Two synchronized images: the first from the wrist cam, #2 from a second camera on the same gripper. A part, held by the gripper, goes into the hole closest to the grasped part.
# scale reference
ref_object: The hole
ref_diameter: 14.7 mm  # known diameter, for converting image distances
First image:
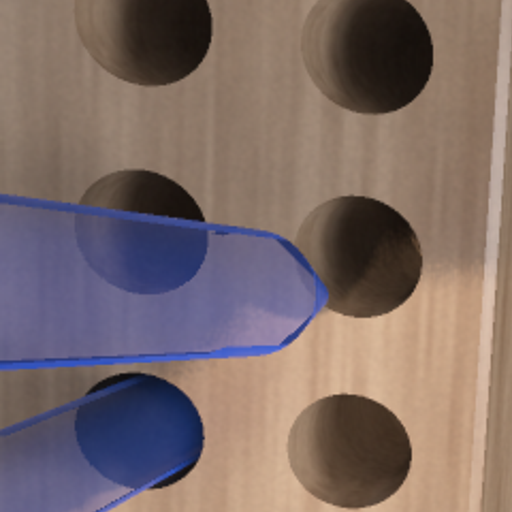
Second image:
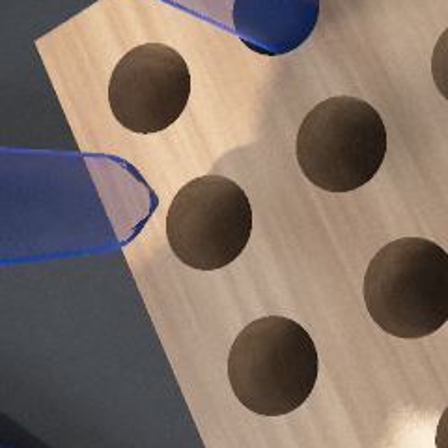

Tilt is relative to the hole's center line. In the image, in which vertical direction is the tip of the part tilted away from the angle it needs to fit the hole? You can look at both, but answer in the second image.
Up
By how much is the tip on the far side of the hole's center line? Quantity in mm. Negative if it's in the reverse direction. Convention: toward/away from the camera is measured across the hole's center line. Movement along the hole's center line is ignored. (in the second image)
1.5
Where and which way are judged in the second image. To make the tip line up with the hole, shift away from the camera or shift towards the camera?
towards
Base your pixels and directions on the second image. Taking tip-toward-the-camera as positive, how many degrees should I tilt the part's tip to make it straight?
11 degrees
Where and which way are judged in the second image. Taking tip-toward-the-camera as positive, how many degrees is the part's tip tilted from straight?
-11 degrees
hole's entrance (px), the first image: (358, 257)
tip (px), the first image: (314, 295)
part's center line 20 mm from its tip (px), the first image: (195, 290)
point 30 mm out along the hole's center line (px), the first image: (228, 299)
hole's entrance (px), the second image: (208, 222)
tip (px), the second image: (147, 201)
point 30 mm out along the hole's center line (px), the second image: (50, 207)
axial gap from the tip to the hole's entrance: 11.9 mm
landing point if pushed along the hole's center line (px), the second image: (201, 207)
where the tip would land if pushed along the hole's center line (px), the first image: (358, 278)
